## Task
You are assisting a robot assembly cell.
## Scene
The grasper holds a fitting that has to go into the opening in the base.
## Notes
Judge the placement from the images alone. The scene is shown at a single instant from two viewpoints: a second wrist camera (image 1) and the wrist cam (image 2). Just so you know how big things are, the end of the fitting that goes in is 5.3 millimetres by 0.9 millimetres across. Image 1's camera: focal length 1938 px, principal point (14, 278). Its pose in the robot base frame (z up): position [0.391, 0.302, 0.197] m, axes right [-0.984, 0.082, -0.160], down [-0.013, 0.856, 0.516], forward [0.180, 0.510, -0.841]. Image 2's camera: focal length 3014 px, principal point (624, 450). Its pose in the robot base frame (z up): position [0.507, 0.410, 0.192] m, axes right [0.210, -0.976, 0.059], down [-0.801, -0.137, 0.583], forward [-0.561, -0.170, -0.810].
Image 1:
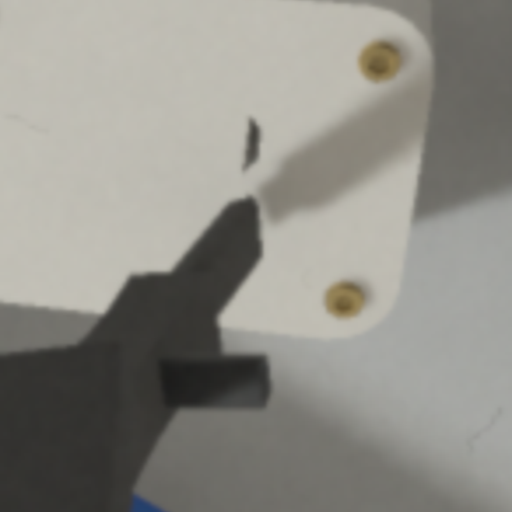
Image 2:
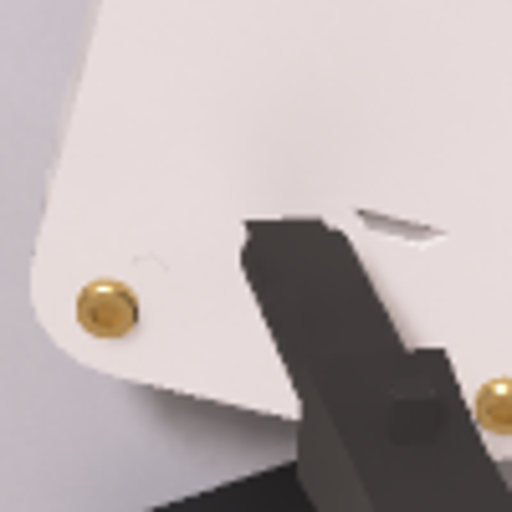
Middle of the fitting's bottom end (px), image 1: (256, 216)
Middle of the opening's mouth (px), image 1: (253, 145)
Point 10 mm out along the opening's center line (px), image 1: (247, 191)
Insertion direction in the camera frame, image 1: [0.16, -0.52, 0.84]
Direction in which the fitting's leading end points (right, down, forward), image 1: [0.35, -0.34, 0.87]
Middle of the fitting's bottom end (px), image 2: (281, 224)
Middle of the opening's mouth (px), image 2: (398, 230)
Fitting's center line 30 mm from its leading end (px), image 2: (375, 421)
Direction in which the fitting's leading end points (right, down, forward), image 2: [-0.28, -0.44, 0.86]
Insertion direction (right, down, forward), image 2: [-0.06, -0.58, 0.81]
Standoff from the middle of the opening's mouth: 1.2 mm
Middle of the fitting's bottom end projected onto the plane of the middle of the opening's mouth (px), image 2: (282, 215)
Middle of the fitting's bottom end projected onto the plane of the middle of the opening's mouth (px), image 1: (256, 211)
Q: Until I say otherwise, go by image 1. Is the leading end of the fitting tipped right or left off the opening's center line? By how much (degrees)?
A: Right, 12 degrees
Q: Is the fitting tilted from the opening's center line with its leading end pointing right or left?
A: Right
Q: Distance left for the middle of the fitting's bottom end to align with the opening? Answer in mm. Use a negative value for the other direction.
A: 1.1
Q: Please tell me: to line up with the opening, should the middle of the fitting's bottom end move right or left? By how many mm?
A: Left, 1.1 mm
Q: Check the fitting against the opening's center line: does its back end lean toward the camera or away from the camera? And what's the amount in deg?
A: Toward, 9 degrees
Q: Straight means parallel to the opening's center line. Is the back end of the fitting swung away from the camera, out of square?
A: No
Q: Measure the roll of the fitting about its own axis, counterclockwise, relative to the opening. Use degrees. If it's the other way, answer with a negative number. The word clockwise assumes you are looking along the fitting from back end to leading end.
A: 14
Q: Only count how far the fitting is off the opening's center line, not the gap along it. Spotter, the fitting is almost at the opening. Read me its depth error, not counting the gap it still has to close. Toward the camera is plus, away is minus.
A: -7.6 mm
